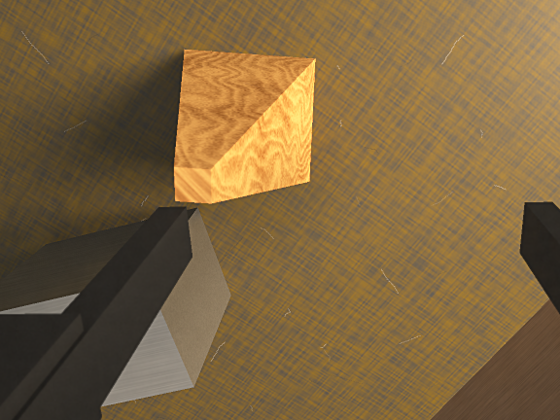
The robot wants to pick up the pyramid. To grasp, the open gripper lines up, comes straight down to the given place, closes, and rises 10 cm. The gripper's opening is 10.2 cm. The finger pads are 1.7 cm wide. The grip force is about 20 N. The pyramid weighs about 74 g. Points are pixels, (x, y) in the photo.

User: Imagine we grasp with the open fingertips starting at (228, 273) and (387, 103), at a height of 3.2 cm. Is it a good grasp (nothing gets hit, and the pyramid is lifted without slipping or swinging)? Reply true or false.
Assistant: false
